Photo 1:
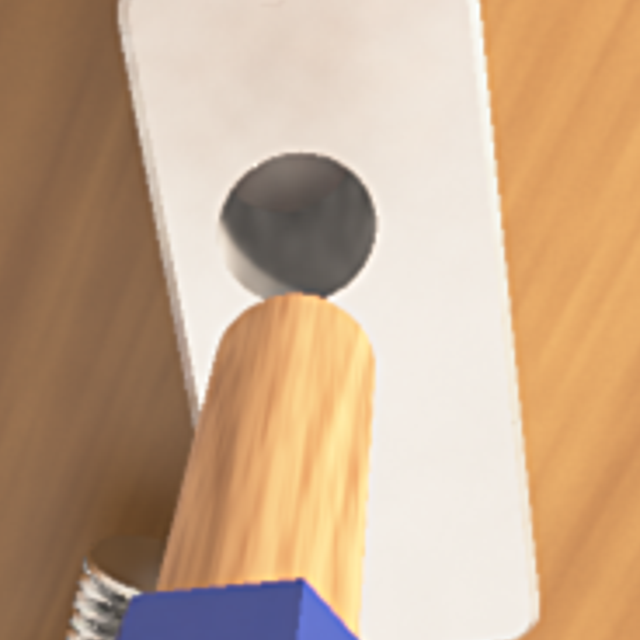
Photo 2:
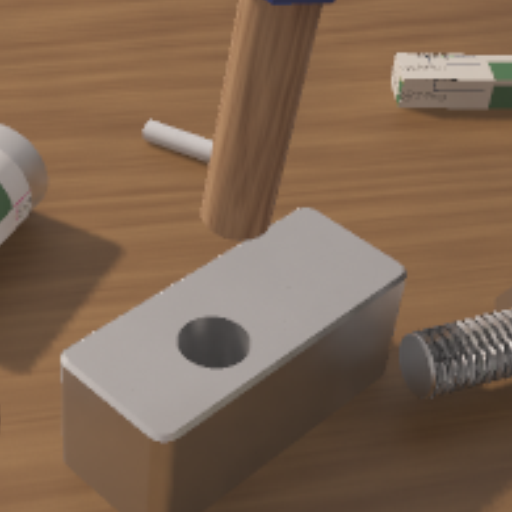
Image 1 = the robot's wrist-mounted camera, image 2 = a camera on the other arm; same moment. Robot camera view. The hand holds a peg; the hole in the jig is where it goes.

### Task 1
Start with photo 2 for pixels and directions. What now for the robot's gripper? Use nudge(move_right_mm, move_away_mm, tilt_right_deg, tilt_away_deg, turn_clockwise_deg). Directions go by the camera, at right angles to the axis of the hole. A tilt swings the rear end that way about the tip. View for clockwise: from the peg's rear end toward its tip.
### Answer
nudge(-2.3, 0.8, -5, 4, 0)
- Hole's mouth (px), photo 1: (296, 230)
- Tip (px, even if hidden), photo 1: (294, 365)
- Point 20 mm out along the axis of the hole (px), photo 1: (304, 285)
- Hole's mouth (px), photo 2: (214, 341)
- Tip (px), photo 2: (235, 219)
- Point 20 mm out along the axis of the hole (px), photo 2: (219, 283)
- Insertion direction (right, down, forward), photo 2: [-0.06, 0.74, 0.67]
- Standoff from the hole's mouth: 41 mm
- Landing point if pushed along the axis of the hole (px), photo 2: (222, 344)
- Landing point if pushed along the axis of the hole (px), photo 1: (279, 240)
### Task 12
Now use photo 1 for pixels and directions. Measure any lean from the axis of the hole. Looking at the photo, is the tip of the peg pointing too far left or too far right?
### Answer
It's pointing too far right.
